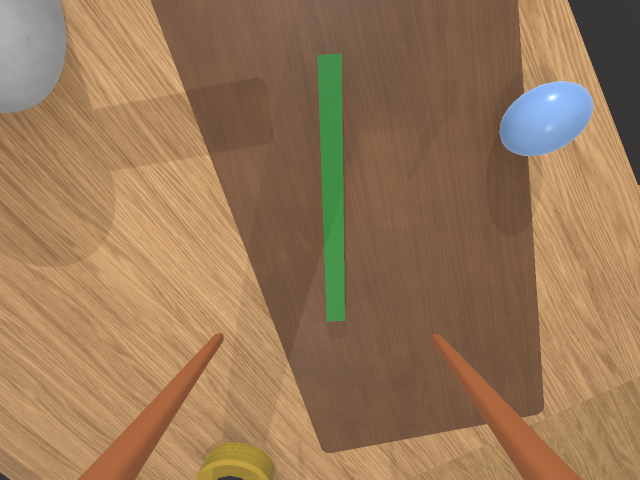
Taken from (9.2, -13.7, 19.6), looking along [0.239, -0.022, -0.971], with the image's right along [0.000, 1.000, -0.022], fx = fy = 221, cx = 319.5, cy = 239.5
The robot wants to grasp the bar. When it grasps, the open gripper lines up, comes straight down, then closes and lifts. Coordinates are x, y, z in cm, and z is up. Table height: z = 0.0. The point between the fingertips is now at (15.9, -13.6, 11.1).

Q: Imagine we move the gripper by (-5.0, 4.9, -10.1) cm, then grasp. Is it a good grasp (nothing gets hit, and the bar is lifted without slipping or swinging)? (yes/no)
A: no

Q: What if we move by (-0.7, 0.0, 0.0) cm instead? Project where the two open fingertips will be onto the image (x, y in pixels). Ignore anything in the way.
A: (221, 323) and (433, 324)

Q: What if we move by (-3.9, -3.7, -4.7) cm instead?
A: (192, 230) and (342, 229)

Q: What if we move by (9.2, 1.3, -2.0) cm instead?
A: (272, 441) and (419, 443)

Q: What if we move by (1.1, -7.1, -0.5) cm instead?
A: (87, 347) and (275, 348)
